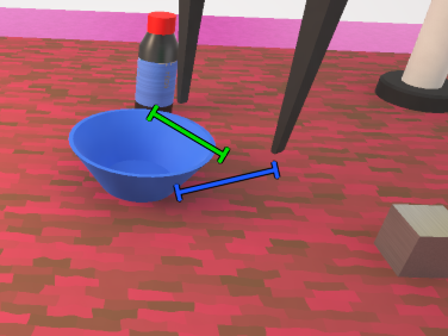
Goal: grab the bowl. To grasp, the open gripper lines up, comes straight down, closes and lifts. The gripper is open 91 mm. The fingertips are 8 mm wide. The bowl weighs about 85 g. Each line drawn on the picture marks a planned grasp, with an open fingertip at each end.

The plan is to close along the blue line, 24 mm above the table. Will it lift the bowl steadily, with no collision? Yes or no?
No
